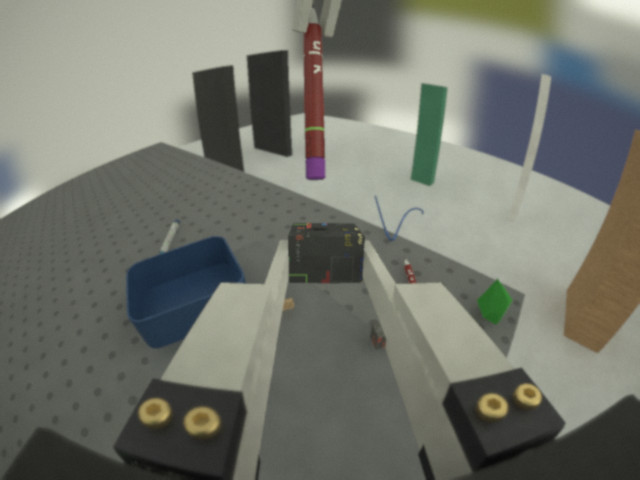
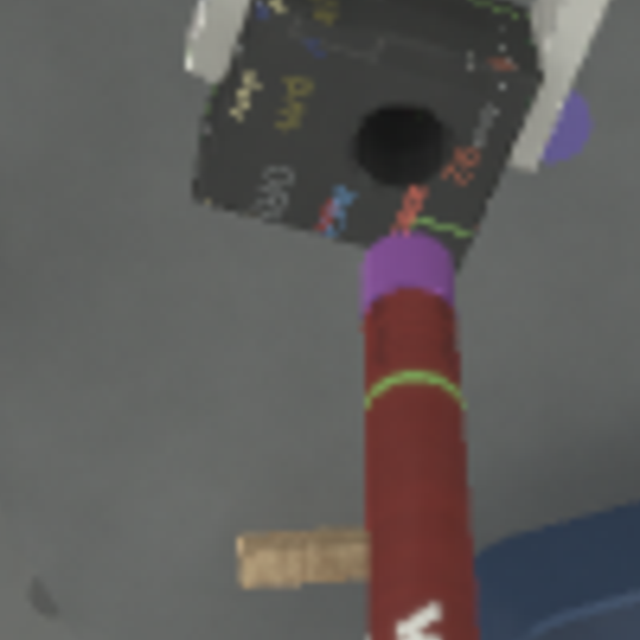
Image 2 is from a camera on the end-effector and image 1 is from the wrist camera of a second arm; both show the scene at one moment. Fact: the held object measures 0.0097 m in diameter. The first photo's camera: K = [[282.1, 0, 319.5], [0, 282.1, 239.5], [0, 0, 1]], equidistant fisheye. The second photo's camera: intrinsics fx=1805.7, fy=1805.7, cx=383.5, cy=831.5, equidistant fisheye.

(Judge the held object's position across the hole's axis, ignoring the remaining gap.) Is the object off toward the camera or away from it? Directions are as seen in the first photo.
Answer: away
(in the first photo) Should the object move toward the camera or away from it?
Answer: toward
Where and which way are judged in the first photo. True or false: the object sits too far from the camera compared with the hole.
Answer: True
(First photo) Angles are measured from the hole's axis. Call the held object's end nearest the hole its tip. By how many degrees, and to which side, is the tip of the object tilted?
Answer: 2° to the right
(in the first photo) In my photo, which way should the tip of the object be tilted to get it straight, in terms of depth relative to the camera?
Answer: Away from the camera
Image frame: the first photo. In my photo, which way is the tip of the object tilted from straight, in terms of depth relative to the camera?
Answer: Toward the camera
